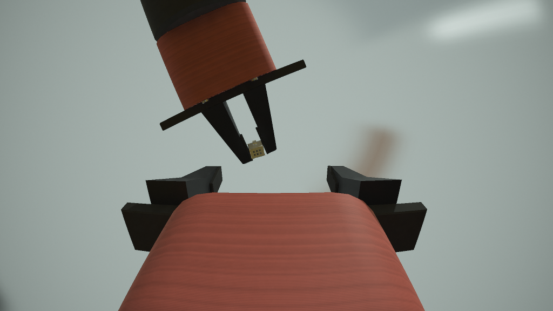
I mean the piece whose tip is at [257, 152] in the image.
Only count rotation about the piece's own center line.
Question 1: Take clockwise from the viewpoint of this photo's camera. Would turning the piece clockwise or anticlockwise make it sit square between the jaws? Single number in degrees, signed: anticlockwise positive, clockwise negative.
8
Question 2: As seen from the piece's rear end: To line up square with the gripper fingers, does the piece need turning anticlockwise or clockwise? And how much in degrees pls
8° clockwise
